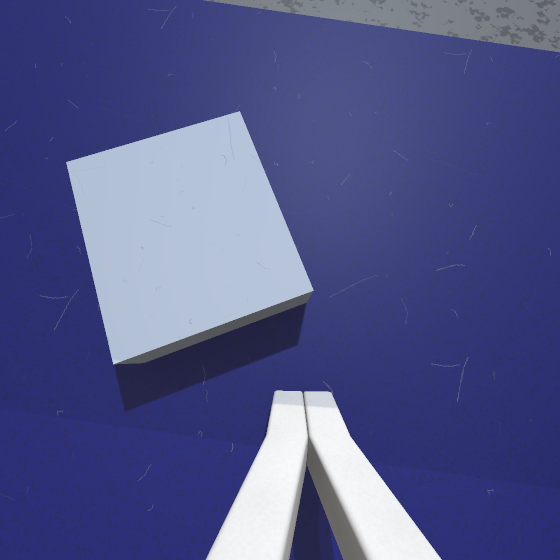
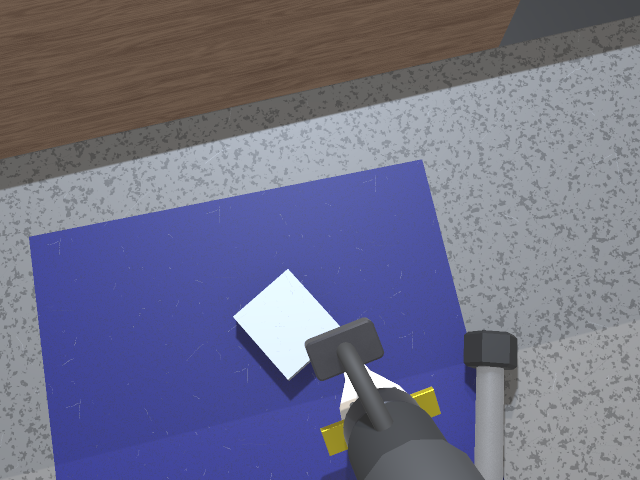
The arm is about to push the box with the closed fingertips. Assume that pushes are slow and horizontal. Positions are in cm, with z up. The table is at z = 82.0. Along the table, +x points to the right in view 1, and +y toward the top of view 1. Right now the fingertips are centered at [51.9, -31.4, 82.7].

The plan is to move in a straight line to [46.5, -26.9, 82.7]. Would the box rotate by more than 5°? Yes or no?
Yes
